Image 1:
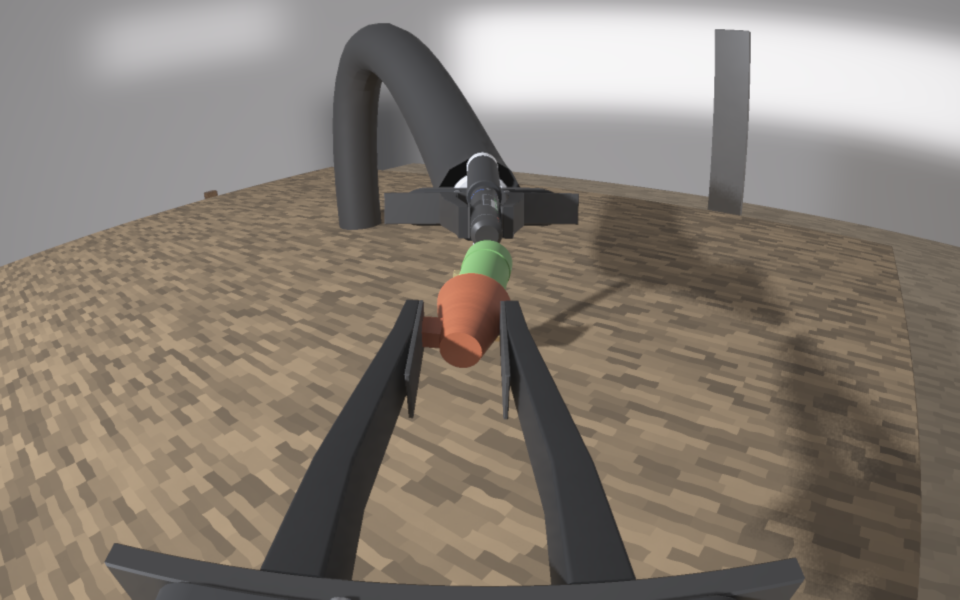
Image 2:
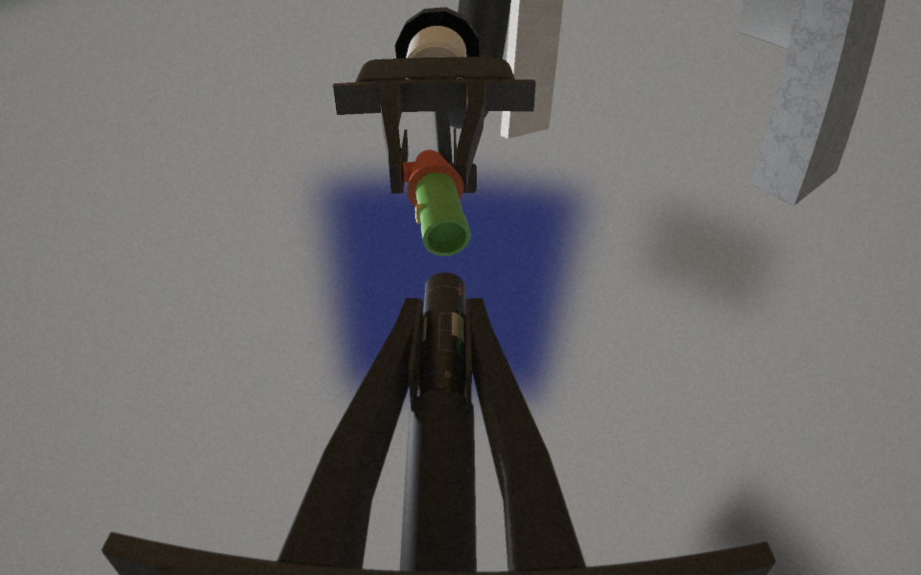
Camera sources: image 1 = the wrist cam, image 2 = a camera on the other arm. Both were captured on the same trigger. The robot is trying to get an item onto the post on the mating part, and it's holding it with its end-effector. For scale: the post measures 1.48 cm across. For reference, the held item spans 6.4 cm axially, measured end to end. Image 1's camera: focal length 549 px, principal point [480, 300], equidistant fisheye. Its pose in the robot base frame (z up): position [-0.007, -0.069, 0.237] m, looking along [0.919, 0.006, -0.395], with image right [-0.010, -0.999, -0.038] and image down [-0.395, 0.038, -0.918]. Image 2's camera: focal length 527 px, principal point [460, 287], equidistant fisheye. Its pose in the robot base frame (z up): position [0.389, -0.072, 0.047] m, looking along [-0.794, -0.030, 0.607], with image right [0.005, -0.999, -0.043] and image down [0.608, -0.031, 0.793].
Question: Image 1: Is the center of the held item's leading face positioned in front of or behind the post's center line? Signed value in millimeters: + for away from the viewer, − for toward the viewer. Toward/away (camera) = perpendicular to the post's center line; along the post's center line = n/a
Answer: 0
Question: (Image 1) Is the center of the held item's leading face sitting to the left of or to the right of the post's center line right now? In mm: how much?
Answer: 0 mm
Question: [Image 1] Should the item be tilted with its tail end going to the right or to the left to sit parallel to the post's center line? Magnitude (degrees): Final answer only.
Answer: 9 degrees right
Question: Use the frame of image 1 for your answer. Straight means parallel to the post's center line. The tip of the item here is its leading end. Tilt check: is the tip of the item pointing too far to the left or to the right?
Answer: right
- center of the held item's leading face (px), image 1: [488, 262]
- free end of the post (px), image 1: [486, 236]
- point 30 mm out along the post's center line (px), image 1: [488, 265]
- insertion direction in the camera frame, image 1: [-0.01, -0.49, 0.87]
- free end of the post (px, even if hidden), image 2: [445, 283]
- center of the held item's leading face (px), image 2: [447, 238]
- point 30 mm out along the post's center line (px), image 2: [446, 234]
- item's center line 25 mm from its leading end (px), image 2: [438, 204]
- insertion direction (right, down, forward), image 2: [0.00, 0.69, -0.72]
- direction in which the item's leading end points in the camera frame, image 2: [0.16, 0.68, -0.71]
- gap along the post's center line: 27 mm
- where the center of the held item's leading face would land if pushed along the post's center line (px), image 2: [445, 283]
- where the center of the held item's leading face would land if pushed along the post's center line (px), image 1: [487, 236]
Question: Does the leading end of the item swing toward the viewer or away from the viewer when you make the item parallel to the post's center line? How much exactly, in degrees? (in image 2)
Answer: 1 degree away
